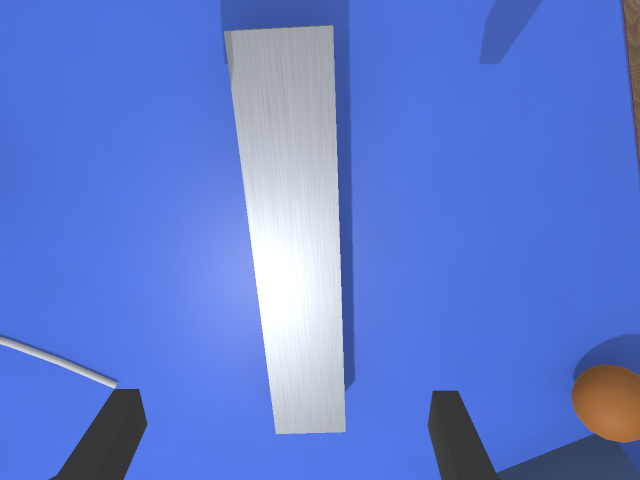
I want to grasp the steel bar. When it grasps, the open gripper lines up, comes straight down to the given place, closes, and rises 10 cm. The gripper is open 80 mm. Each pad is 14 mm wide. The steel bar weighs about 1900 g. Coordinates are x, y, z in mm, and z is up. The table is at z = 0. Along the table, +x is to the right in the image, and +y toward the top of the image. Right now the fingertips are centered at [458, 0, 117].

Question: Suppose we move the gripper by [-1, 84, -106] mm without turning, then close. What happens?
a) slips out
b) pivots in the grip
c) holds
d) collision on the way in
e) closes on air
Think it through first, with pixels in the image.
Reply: Open fingertips: [197, 55] and [393, 55]
Their height above the table: 11 mm
Way in: clear.
The fingers overlap it by 17 mm from their tips.
Width at the pads: 40 mm
Once gripped, the pads press on it head-on.
Weight: about 1900 g
Center of mass: [299, 260], 94 mm horizontally from the middle of where it's gripped
That's more twist than the pads can resist.
Answer: b
